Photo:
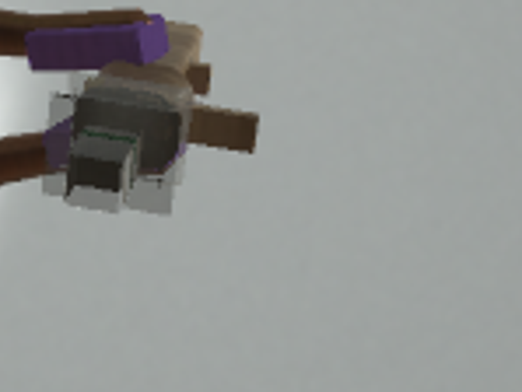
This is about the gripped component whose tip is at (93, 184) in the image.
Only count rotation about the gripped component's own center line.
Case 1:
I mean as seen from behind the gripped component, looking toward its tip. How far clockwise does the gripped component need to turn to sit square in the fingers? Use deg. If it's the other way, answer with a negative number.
16

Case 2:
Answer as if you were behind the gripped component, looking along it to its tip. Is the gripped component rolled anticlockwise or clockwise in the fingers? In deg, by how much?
16 degrees anticlockwise
